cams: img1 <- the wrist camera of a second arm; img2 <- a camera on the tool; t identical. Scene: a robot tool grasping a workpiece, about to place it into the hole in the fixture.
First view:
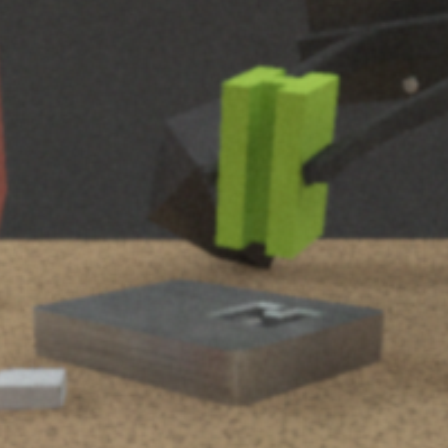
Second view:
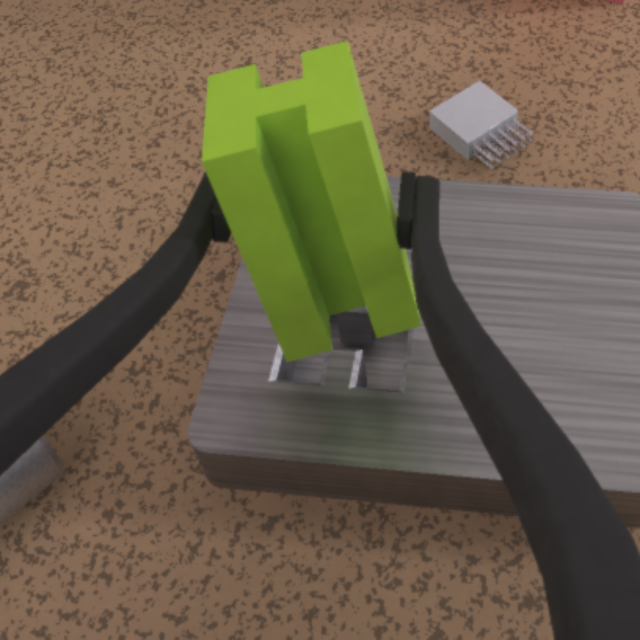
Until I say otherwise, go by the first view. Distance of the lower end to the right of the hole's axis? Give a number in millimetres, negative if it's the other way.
1.5

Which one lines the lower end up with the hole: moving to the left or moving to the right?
left

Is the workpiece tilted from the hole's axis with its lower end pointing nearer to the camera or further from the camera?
further

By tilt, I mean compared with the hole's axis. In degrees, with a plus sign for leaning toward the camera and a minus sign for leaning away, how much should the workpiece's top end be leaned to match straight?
-13°

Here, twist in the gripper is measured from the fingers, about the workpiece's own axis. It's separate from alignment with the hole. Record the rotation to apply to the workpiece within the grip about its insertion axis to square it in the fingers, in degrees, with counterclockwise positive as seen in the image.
-11°

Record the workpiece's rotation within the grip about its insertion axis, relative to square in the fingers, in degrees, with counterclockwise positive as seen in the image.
+11°

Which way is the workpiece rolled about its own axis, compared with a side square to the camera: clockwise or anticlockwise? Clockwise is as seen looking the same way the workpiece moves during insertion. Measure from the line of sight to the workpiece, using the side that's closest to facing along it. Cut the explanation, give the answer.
clockwise

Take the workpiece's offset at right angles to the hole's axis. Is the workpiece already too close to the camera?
No

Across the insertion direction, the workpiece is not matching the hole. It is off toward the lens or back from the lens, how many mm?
Back from the lens, 6.1 mm.

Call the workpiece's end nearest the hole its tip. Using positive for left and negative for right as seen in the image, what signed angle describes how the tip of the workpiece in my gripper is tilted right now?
3°

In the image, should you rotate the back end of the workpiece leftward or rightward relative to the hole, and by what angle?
Leftward, 3°

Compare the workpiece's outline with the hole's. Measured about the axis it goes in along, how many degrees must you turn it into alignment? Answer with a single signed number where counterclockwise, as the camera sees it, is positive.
-17 degrees

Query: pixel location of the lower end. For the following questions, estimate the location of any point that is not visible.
x=270, y=238

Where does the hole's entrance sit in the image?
x=263, y=313

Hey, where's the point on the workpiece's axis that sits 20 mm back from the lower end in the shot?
x=275, y=164

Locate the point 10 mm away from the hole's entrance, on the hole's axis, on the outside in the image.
x=263, y=276

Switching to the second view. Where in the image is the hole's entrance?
x=348, y=326

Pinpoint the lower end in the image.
x=348, y=294

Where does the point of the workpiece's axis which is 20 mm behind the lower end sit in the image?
x=317, y=205

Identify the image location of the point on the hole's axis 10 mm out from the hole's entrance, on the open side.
x=343, y=295

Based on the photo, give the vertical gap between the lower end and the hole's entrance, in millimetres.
19.2

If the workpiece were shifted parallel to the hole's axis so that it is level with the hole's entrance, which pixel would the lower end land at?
x=358, y=355

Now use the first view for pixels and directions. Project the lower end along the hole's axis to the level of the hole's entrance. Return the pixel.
x=268, y=309
